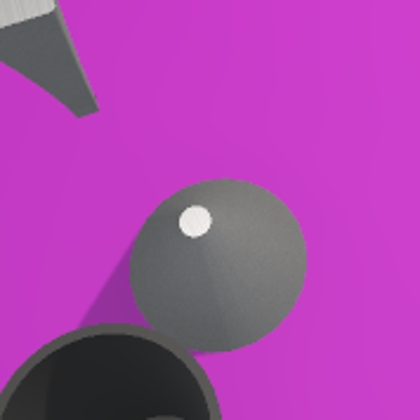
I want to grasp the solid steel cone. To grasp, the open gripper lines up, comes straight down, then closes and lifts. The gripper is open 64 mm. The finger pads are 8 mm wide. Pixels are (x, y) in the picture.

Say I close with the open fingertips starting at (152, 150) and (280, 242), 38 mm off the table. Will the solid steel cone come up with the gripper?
No
